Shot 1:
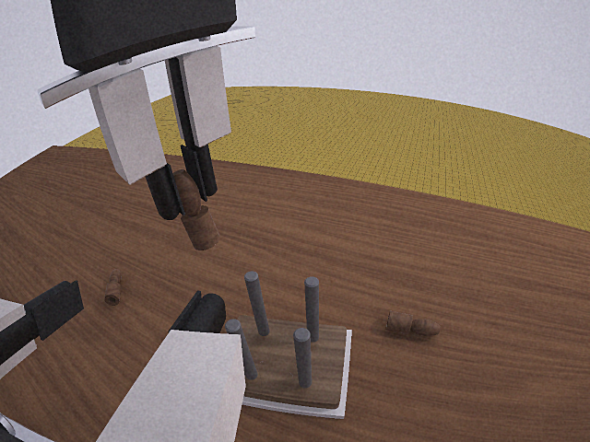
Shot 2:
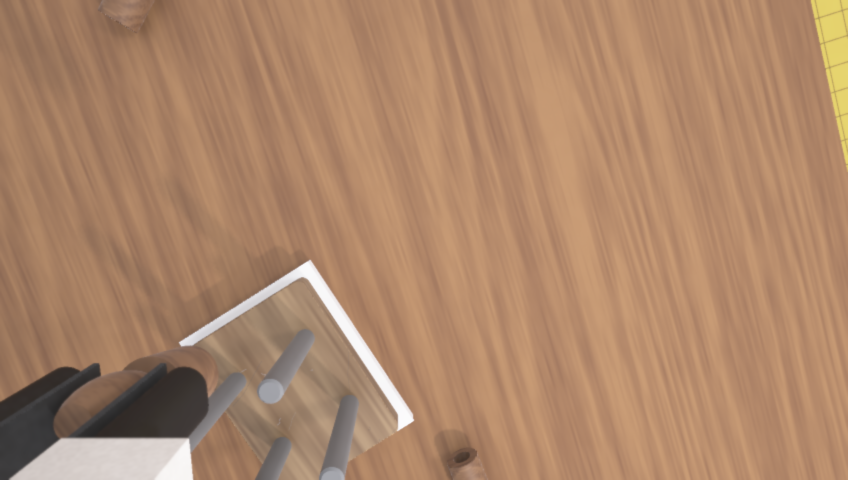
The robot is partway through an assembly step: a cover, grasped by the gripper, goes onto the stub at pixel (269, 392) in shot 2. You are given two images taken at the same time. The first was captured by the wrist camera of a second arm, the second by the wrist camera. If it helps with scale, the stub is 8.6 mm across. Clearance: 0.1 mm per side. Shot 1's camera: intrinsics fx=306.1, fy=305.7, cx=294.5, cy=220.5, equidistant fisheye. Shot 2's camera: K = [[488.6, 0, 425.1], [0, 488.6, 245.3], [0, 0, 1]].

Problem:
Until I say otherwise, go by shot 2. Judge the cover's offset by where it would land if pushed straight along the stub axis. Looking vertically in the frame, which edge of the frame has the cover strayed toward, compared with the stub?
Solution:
The top edge
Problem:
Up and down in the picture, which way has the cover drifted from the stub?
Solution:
Up
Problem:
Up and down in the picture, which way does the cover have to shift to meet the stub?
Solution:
Down
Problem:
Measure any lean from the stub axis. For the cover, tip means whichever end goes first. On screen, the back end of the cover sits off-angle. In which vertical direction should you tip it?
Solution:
Down
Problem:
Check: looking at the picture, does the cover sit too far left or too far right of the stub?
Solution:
Too far left
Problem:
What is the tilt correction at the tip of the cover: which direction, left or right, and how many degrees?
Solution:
Left, 3°
